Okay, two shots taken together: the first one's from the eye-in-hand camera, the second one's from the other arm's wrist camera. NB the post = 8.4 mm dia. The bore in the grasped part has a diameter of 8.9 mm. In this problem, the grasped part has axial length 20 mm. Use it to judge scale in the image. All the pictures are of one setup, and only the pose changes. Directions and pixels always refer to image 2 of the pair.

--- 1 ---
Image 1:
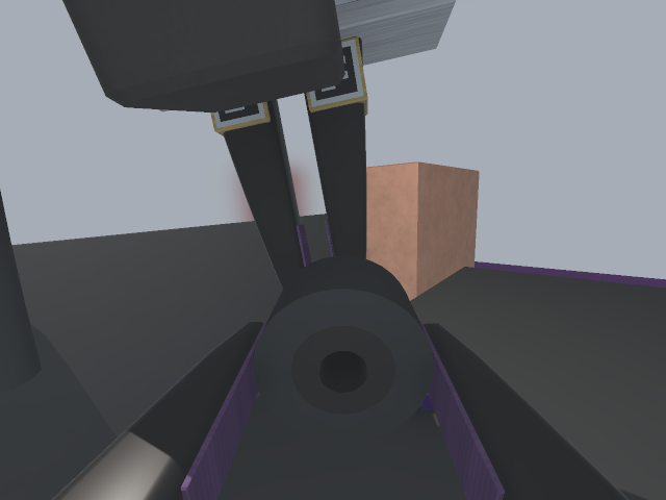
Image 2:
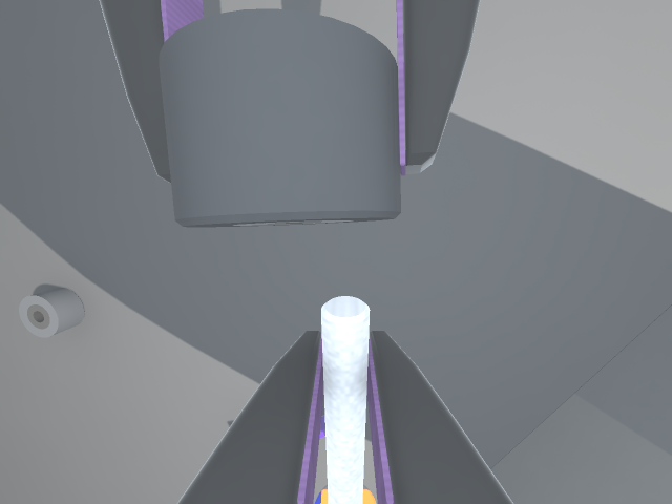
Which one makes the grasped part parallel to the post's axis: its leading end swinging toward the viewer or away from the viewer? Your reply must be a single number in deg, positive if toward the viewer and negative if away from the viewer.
-18
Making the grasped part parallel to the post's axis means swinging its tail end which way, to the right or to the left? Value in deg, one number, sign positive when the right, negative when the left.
1
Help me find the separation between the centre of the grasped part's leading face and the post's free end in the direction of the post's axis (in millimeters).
15 mm

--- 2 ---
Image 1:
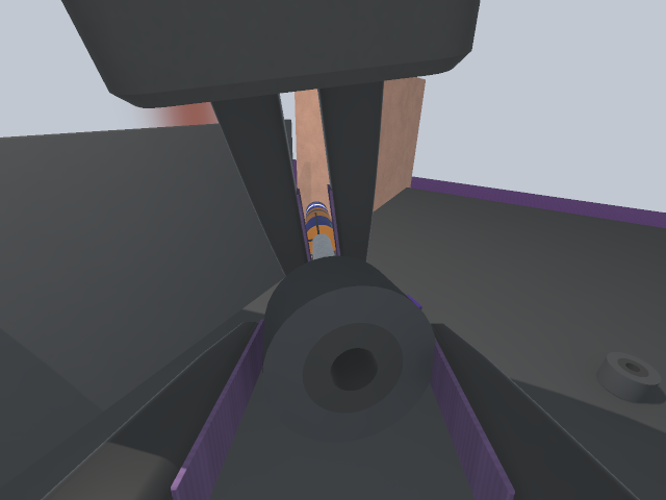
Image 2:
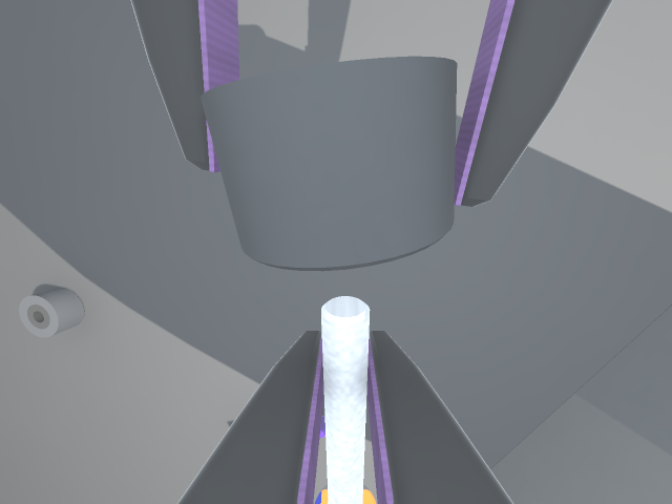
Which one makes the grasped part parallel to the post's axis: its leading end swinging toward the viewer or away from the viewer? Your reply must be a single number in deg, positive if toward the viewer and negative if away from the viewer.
0
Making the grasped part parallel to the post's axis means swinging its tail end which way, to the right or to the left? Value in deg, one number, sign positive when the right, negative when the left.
7
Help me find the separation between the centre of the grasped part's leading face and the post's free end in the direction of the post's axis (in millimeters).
13 mm
